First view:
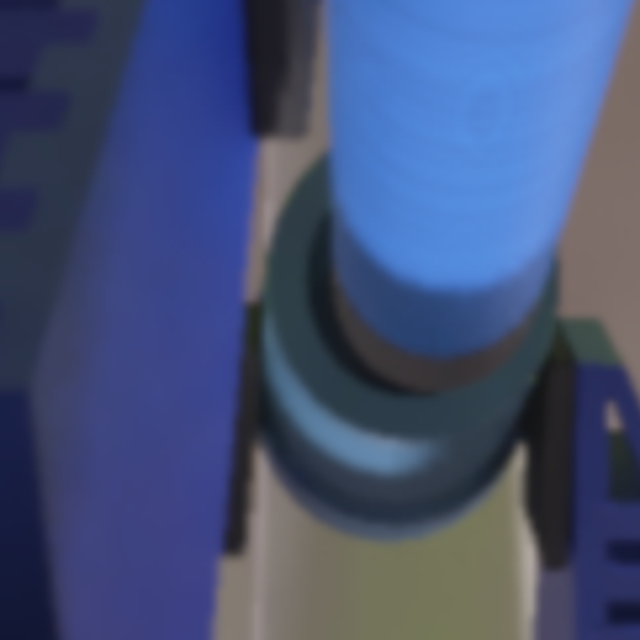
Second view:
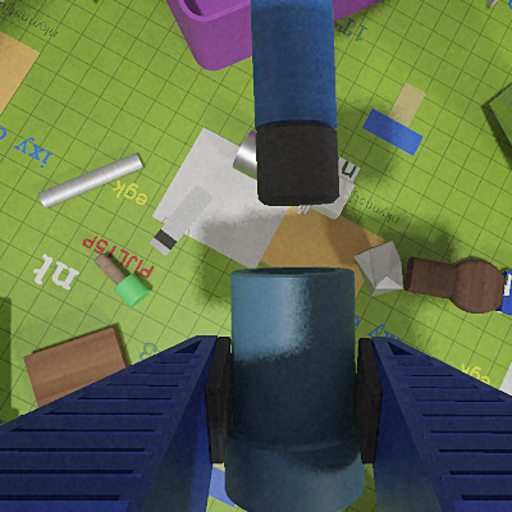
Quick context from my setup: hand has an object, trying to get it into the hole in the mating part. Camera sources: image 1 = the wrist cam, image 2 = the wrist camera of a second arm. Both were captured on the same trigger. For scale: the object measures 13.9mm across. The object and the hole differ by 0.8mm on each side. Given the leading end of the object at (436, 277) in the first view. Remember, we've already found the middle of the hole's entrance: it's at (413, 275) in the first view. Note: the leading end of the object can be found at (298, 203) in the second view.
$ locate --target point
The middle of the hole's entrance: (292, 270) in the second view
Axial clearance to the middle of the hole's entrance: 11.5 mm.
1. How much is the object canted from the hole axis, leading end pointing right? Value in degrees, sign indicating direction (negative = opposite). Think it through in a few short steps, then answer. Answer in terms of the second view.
Leading end at (298, 203)
30 mm back along its center line: (292, 25)
If it were straight, that would be at (297, 25)
The difference has a component of 4.8 px left
At about 5.94 px/mm, that's 4.8 / 5.94 = 0.8 mm
Its back end leans asin(0.8 / 30) = 2° that way, so its leading end points right
Answer: 2
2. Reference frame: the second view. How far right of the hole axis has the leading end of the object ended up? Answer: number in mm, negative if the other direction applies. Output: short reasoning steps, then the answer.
Leading end at (298, 203), hole at (292, 270)
Gap along the axis ≈ 11.5 mm
Pushed straight in, it lands at (299, 271)
Its miss has a component of 6.9 px right
Scale that way ≈ 5.79 px/mm
Offset = 6.9 / 5.79 = 1.2 mm
Answer: 1.2
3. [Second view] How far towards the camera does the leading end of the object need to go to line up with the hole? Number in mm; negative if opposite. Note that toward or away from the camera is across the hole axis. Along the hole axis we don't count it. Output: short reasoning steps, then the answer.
Leading end at (298, 203), hole at (292, 270)
Gap along the axis ≈ 11.5 mm
Pushed straight in, it lands at (299, 271)
Its miss has a component of 1.0 px closer to the camera
Scale that way ≈ 0.41 px/mm
Offset = 1.0 / 0.41 = 2.4 mm
Answer: -2.4
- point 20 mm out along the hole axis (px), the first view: (427, 206)
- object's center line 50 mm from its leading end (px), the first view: (467, 51)
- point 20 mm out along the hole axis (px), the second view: (291, 155)
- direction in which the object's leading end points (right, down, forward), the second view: [0.04, 1.00, 0.03]
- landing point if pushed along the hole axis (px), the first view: (427, 313)
